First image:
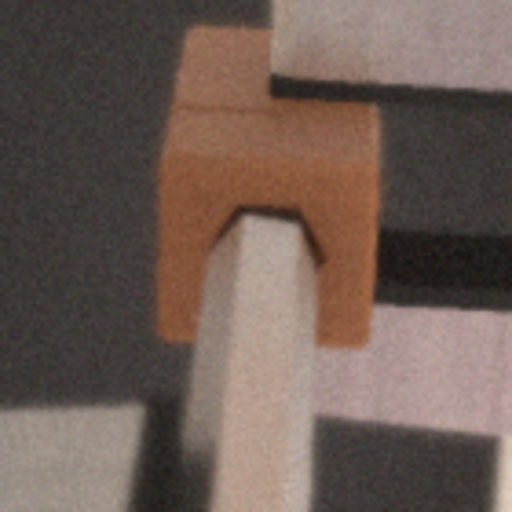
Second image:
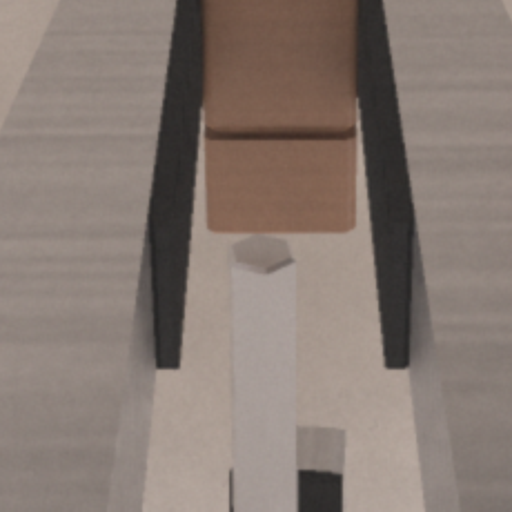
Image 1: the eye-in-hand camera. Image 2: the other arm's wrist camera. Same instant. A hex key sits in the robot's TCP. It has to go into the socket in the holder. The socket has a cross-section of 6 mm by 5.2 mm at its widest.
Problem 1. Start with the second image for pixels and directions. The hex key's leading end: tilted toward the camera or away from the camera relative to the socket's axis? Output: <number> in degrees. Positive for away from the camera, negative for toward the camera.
0.0
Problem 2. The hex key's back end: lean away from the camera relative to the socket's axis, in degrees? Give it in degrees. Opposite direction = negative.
0.0
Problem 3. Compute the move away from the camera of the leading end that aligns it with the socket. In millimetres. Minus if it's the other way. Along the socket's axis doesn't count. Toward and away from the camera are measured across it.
-0.1
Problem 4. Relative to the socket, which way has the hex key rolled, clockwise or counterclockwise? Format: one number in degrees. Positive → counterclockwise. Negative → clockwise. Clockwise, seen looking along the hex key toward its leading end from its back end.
-8.7
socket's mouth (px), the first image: (266, 255)
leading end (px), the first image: (263, 261)
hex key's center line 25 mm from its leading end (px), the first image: (243, 490)
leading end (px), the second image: (261, 250)
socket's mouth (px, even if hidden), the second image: (280, 194)
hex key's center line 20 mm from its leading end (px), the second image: (264, 478)
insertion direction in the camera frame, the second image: [-0.01, -0.92, -0.39]
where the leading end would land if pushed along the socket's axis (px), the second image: (260, 194)
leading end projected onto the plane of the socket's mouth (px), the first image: (265, 228)
